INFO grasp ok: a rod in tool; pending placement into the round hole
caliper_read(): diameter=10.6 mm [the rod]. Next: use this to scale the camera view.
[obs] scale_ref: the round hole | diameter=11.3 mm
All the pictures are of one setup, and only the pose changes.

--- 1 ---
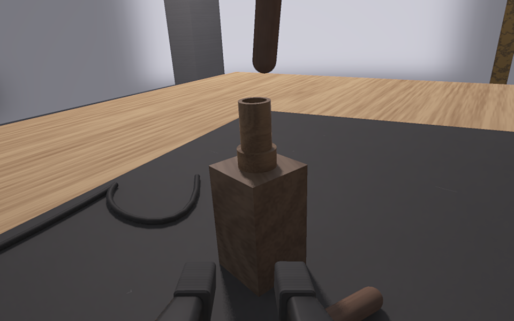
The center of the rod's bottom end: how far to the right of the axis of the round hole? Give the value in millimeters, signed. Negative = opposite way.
4.6
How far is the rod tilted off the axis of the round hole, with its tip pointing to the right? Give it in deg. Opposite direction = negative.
-6
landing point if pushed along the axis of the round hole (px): (264, 98)

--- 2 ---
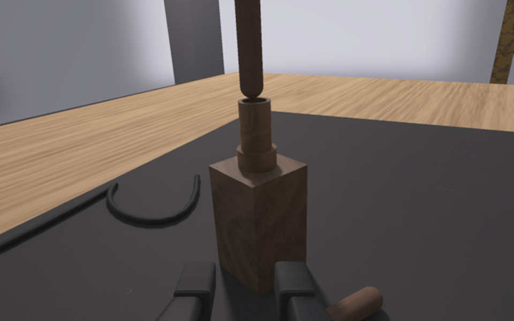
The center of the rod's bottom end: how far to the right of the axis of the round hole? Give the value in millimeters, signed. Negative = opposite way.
-0.8
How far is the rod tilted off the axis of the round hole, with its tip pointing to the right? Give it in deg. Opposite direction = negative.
0
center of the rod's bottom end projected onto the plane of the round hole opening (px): (252, 99)

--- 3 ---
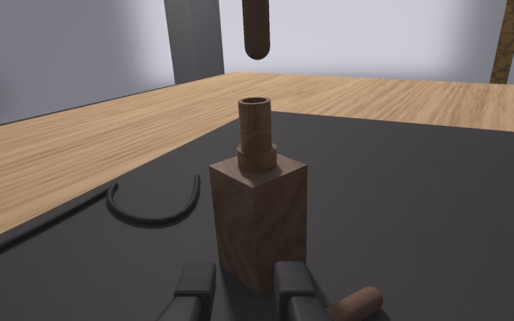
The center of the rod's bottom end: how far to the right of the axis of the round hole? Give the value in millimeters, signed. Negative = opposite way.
2.4
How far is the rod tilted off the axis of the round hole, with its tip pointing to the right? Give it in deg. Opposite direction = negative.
0
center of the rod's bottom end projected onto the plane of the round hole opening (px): (259, 102)

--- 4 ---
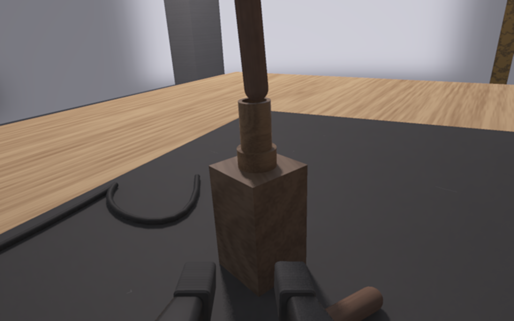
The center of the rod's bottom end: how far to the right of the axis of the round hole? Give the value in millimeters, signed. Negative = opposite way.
1.4
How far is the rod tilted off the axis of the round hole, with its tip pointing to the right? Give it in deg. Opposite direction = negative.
3
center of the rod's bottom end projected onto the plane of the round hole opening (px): (257, 101)

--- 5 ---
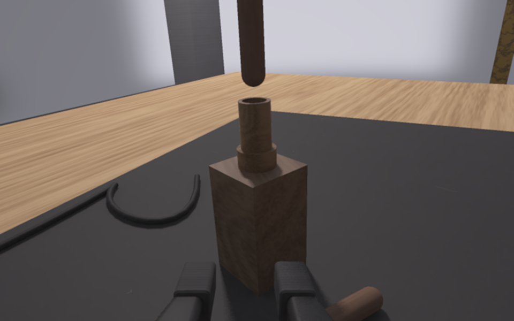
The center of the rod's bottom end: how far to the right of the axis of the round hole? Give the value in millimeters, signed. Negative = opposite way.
0.2
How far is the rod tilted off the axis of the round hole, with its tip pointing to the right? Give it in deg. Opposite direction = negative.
0
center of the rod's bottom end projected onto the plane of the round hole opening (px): (254, 100)

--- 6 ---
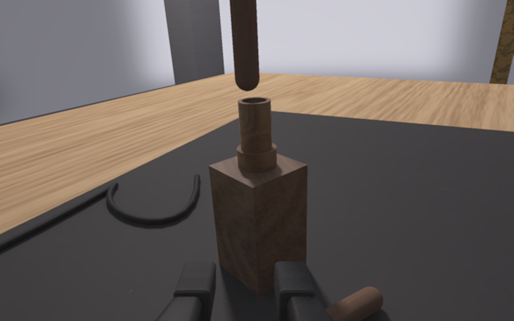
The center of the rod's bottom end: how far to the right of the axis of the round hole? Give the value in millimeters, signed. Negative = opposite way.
-2.6
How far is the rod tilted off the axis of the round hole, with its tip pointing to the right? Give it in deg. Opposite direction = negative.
0
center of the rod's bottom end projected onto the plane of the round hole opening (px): (248, 102)

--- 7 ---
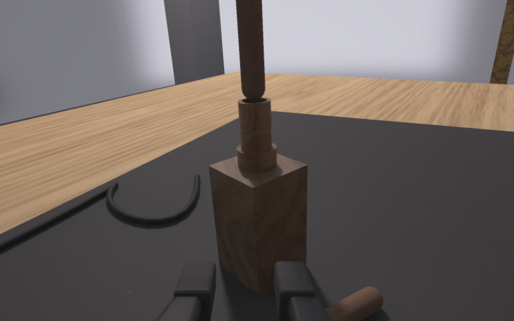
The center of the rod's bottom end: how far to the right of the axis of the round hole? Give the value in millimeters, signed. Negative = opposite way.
-0.1
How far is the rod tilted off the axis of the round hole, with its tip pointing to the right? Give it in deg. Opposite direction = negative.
0
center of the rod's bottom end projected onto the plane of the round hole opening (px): (254, 100)

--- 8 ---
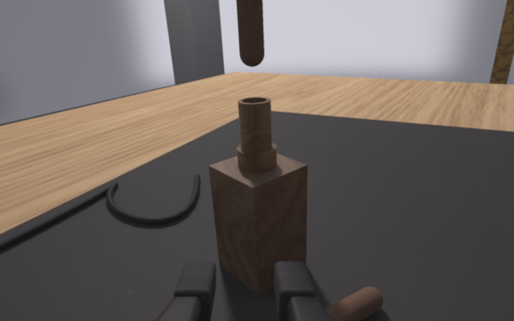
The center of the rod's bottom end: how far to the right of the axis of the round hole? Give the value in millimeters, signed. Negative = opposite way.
0.0
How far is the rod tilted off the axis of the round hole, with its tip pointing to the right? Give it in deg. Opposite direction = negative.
0
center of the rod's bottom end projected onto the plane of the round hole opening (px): (254, 100)
